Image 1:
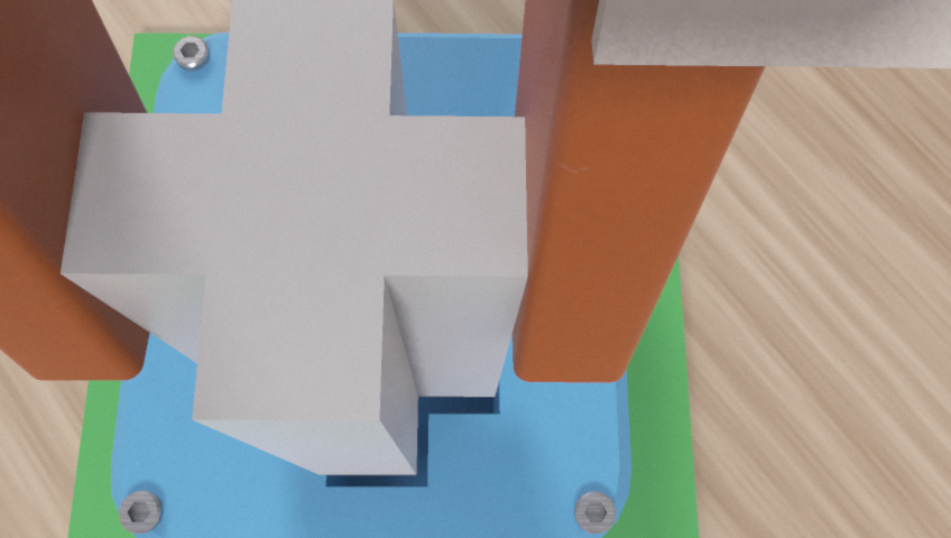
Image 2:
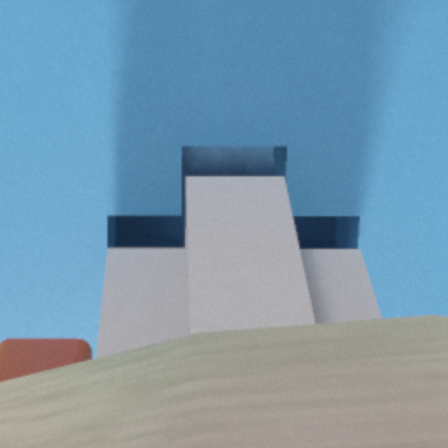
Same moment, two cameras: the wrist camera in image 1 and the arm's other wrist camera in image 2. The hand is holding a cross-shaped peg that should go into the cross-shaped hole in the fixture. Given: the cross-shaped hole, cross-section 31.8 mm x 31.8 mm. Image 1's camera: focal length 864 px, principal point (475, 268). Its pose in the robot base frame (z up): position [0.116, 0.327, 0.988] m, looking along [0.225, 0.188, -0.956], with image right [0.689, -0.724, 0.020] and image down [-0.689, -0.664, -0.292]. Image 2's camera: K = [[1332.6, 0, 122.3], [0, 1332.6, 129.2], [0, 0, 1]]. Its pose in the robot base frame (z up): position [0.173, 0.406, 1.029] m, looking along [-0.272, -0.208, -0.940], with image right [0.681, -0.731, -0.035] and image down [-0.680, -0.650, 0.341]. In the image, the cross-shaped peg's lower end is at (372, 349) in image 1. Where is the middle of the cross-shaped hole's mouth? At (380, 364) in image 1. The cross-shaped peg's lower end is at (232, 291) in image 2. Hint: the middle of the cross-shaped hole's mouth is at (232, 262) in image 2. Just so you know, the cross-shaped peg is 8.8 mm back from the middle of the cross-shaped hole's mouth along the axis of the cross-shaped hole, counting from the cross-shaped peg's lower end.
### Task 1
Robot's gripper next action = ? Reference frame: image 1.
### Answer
It's lined up and straight, so push it straight in.
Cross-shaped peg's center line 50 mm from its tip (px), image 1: (304, 201)
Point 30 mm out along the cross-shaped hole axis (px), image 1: (355, 309)
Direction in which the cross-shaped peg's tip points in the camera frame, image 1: [-0.02, 0.29, 0.96]
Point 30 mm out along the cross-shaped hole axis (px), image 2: (243, 384)
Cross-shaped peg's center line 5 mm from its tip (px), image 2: (234, 311)
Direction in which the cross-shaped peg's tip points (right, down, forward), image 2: [0.03, -0.34, 0.94]
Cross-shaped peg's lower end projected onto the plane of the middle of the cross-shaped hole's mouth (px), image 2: (229, 260)
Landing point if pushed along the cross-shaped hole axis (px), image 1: (378, 362)
